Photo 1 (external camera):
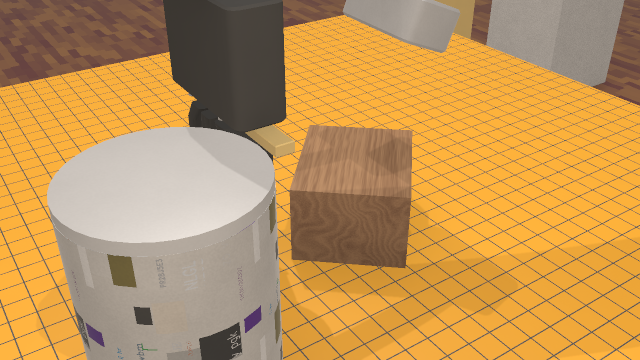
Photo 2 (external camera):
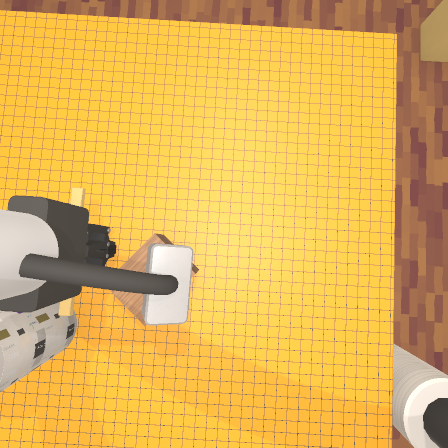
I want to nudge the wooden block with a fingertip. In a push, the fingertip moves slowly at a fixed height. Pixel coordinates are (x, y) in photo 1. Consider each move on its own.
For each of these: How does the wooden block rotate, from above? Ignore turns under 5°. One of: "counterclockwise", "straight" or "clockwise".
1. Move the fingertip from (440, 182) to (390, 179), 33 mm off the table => straight
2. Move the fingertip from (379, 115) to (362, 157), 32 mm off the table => straight
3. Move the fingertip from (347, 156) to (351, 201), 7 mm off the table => straight
